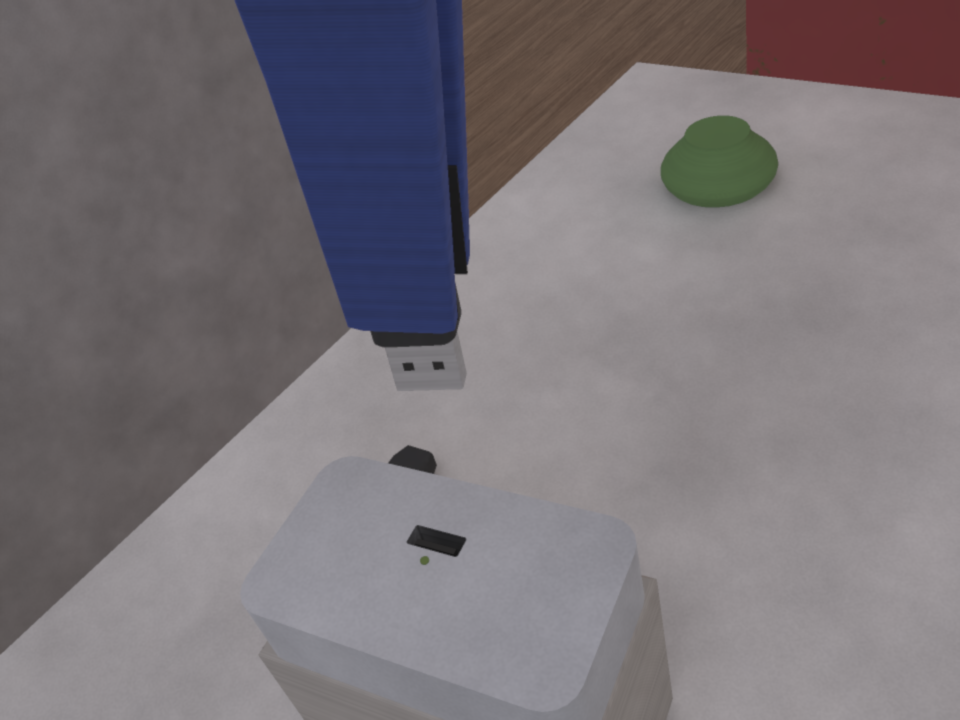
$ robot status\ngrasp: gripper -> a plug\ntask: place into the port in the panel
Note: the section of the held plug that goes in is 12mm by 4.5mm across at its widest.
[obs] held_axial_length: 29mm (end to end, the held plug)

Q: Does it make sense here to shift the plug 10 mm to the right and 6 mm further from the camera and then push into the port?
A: No. That move goes the wrong way. Swing the plug's top 3° to the left and 2° nearer to the camera, pivoting on its leading end. Twist it 18° clockwise, as seen from its top. Move the plug 10 mm to the left and 6 mm further from the camera. Then push it straight in.

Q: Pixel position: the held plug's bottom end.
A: [432, 382]

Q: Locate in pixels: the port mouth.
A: [436, 540]

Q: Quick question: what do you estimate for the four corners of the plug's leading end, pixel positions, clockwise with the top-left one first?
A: [402, 375], [467, 373], [463, 390], [396, 392]

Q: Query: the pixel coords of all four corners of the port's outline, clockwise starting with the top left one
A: [416, 524], [467, 537], [457, 557], [405, 543]

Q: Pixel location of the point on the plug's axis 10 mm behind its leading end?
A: [420, 338]

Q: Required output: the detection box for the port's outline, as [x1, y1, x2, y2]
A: [405, 524, 467, 557]

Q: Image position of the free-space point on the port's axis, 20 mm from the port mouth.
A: [412, 481]

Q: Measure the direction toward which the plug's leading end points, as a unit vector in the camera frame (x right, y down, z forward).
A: [0.16, 0.77, 0.62]

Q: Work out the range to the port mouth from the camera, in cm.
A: 19.9 cm

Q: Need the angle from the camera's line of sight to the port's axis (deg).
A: 39°

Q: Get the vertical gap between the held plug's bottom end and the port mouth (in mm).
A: 48 mm

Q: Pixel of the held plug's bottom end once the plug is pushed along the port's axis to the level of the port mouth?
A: [486, 544]

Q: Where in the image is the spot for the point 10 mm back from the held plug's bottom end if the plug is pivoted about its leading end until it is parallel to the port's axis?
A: [418, 340]
